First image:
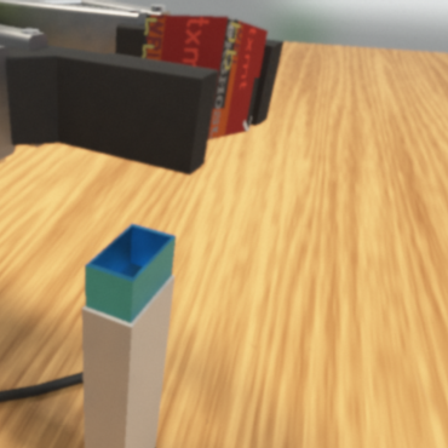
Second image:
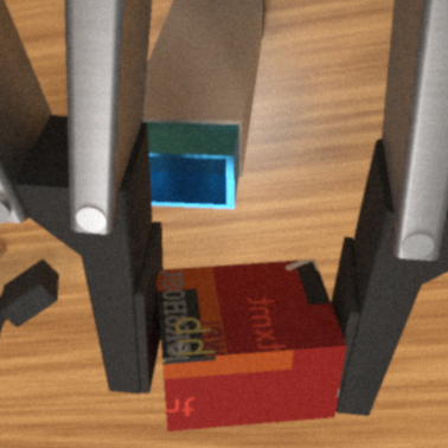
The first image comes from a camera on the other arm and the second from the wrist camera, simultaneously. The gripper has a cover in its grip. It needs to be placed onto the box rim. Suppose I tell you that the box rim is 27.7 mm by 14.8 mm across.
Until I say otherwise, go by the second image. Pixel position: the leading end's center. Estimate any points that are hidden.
(235, 299)
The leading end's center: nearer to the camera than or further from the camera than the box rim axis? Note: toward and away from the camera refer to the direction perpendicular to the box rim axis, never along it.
Further
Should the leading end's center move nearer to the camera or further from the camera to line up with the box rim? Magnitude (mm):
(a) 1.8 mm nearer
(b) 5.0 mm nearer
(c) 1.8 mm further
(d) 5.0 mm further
b
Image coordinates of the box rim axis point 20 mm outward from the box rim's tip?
(161, 232)
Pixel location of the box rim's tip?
(175, 180)
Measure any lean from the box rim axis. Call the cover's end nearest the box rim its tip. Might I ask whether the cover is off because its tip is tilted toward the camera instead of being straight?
No
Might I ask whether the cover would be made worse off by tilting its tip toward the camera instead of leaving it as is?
No
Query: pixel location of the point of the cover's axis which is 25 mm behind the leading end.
(253, 389)
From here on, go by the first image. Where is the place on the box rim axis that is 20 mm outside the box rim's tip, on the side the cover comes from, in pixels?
(135, 184)
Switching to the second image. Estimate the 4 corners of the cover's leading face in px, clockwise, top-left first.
(156, 269), (314, 258), (306, 327), (161, 338)
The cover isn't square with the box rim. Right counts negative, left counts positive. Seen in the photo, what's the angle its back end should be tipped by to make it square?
12°
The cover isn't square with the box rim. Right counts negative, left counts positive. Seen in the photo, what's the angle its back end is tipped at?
-12°
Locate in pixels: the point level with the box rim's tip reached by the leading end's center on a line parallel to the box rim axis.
(246, 212)
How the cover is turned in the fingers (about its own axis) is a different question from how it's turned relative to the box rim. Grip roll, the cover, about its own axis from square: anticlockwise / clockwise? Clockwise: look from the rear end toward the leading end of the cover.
Anticlockwise
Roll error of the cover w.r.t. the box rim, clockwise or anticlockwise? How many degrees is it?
Clockwise, 1 degree
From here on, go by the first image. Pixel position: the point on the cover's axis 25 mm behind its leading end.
(211, 24)
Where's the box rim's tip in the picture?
(132, 249)
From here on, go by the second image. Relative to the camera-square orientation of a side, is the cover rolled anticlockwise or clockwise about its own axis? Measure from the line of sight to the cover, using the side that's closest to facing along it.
Clockwise
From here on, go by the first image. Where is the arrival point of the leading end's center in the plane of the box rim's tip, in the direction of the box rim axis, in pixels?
(183, 232)
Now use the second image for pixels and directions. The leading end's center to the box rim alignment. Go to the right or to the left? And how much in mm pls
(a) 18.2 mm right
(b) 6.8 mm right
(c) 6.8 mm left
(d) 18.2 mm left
d
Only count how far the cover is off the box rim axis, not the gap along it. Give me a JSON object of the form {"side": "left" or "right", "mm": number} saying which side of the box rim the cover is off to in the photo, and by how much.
{"side": "right", "mm": 18.2}
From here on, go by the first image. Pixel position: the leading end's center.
(195, 130)
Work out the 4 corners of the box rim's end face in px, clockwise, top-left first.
(84, 265), (132, 223), (176, 235), (133, 281)
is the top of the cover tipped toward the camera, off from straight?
no
